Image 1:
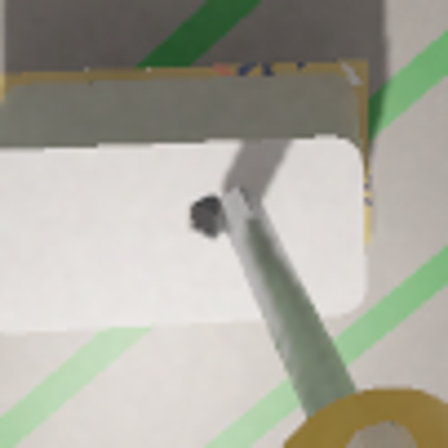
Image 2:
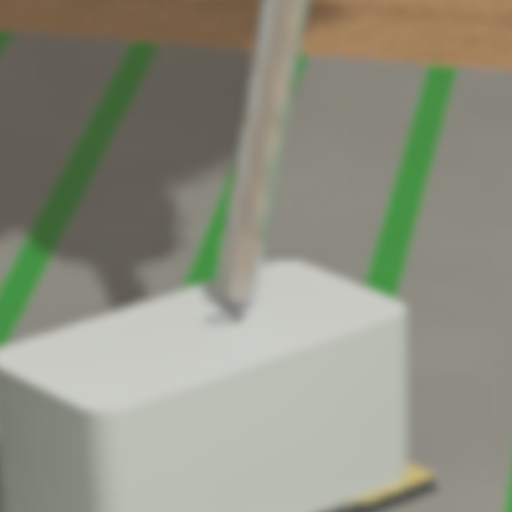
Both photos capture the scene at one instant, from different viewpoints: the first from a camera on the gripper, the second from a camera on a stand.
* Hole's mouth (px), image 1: [211, 216]
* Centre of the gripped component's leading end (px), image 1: [238, 204]
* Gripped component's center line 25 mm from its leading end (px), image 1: [279, 293]
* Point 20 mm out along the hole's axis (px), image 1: [202, 288]
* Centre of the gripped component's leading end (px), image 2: [235, 299]
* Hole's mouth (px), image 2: [222, 315]
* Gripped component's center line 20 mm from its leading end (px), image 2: [259, 154]
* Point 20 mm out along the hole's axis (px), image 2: [217, 172]
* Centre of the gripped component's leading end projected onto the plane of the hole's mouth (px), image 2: [235, 304]
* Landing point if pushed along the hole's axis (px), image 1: [238, 202]

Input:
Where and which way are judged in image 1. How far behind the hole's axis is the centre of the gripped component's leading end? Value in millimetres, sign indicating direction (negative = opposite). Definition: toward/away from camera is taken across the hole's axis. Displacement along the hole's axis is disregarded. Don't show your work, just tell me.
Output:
-2.5

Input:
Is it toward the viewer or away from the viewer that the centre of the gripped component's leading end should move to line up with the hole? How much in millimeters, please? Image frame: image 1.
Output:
2.5 mm away

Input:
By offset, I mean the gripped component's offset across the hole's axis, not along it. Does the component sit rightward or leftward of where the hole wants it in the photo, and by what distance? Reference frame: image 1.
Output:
Rightward, 3.5 mm

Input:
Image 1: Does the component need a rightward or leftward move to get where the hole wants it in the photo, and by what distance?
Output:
Leftward, 3.5 mm

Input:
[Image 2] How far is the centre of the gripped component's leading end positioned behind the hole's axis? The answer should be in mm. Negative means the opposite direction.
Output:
3.9

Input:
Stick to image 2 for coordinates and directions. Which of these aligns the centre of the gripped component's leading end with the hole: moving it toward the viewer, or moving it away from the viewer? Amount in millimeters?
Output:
3.9 mm toward
